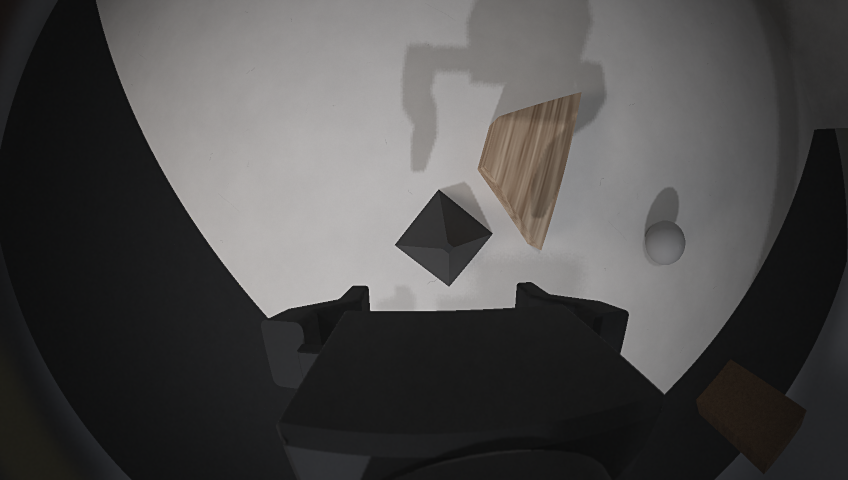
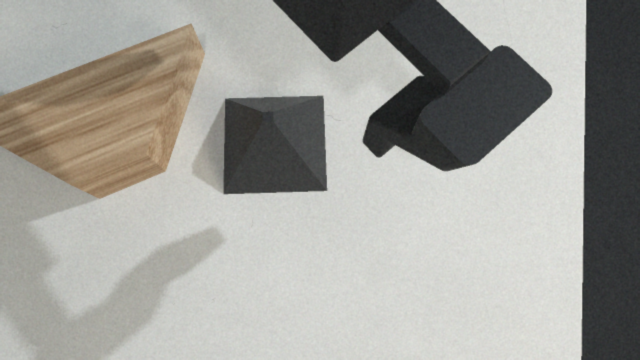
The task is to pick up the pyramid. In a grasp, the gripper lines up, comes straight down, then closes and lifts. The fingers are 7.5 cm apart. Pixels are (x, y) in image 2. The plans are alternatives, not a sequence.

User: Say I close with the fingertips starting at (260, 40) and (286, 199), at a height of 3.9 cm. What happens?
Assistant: The fingers miss it, and close on air.

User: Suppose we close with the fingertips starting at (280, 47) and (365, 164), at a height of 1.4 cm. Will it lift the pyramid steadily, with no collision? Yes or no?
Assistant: No
